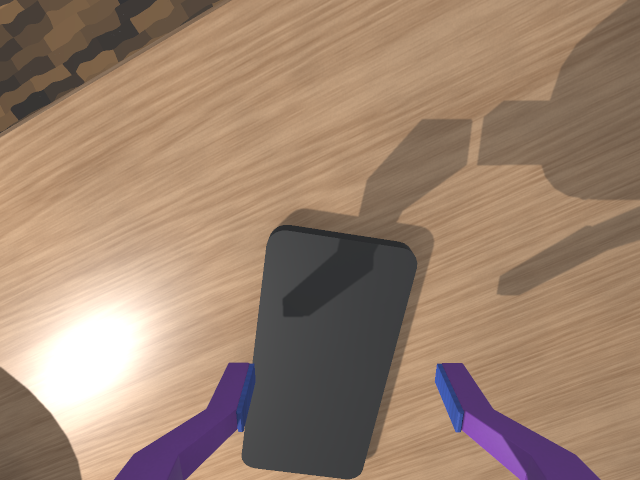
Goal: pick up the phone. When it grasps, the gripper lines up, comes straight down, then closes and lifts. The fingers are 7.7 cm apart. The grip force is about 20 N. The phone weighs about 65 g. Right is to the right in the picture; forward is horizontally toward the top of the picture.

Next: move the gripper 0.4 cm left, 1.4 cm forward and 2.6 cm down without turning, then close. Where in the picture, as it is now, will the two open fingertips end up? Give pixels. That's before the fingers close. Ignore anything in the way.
(254, 312) and (414, 312)

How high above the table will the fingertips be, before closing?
0.5 cm

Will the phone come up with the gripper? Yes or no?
Yes
